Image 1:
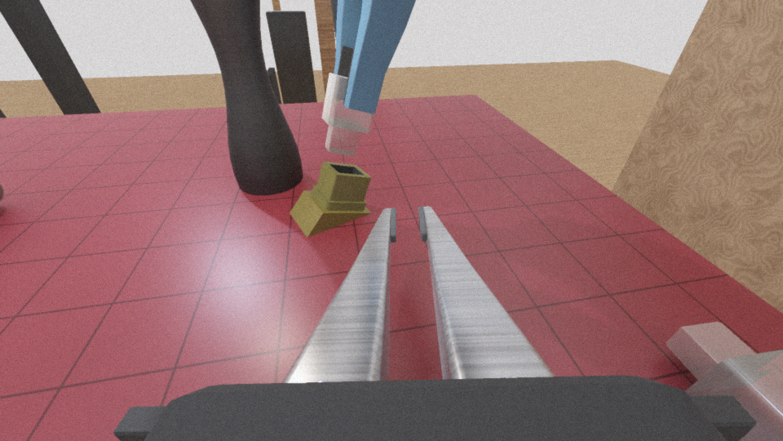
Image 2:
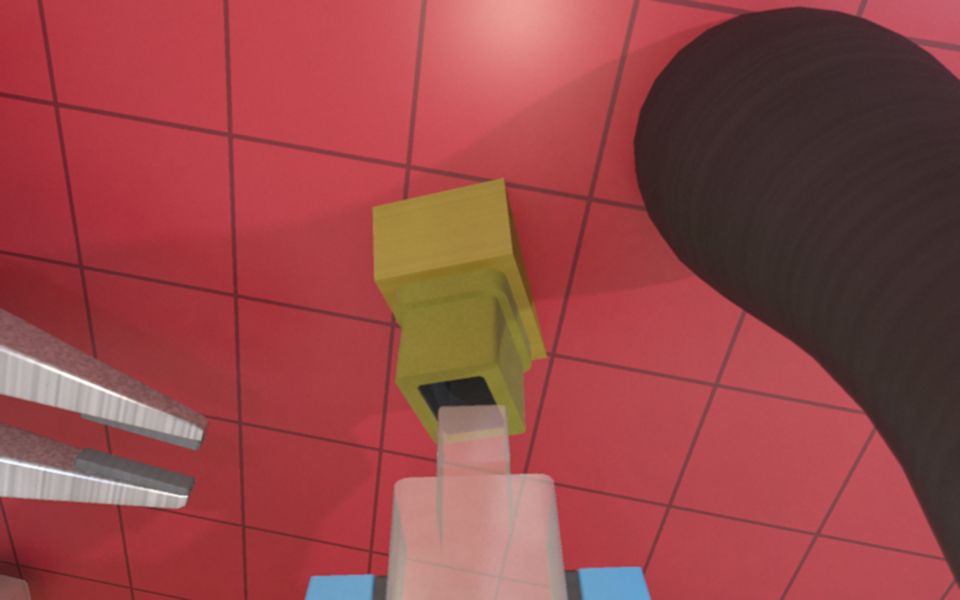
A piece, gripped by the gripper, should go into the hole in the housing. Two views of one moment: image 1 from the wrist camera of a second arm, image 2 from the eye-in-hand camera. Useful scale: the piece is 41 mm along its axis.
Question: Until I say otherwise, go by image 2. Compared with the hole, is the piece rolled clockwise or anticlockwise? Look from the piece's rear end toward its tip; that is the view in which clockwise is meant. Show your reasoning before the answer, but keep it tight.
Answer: Across its tip, its midline runs from (442, 433) to (504, 431)
Matched to the hole, that would run from (444, 438) to (503, 427)
So it's rolled about 15° clockwise
=> Clockwise
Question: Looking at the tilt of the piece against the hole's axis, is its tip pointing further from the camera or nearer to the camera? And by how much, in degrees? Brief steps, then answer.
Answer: If it were straight, the piece would be seen about 59° from end-on
It's seen about 56° from end-on
Its rear end leans 59 - 56 = 3° nearer to the camera, so its tip points further from the camera
=> 3 degrees further
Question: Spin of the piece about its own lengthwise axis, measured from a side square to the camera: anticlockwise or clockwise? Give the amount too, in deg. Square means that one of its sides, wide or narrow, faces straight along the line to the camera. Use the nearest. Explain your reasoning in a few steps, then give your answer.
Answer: Across its tip, its midline runs from (442, 433) to (504, 431)
Square to the camera, that would run from (442, 433) to (504, 431)
So it's rolled about 0°
=> 0 degrees
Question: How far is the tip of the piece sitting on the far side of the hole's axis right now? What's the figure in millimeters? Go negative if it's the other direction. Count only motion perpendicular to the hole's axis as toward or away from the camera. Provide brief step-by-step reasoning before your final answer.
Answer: Image 2: tip at (473, 432), hole at (463, 407)
Image 1: tip at (340, 151), hole at (347, 169)
Let g be the gap along the axis, d the offset away from image 2's camera, and s the offset to the right in image 2
s ≈ 2.0 mm
In image 2 it looks 4.6 mm out along the axis: 0.84 g + 0.54 d - 0.01 s = 4.6
In image 1 it looks -6.7 mm across the axis (right is positive): 0.96 d - 0.27 s = -6.7
Solving: g = 9.6 mm, d = -6.4 mm
=> -6.4
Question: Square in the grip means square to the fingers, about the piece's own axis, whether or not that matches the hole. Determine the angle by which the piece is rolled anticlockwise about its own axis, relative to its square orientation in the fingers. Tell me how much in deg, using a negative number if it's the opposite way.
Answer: 0
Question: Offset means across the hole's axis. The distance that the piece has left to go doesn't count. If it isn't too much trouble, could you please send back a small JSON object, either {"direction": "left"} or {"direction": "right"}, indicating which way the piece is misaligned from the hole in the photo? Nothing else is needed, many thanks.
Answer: {"direction": "right"}
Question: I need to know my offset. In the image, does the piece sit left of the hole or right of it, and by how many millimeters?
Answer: Right of it, 2.0 mm
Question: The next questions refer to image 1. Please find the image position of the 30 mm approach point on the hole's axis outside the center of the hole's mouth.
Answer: (360, 122)
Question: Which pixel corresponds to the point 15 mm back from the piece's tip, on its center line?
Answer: (345, 127)
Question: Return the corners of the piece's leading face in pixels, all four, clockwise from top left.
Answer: (325, 147), (351, 151), (355, 156), (329, 152)
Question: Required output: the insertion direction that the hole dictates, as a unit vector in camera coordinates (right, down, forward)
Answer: [-0.32, 0.86, 0.40]
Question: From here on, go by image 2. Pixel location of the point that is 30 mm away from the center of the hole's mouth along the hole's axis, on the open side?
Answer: (458, 558)
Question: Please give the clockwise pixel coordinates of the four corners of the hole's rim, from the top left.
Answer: (417, 386), (481, 376), (505, 426), (447, 434)
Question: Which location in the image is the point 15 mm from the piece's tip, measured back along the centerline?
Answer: (475, 509)
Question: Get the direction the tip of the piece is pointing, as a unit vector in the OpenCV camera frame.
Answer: [-0.03, -0.69, 0.72]
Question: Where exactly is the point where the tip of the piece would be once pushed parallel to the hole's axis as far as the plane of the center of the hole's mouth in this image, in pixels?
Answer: (474, 389)
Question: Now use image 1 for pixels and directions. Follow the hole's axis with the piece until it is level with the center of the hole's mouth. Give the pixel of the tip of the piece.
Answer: (336, 166)
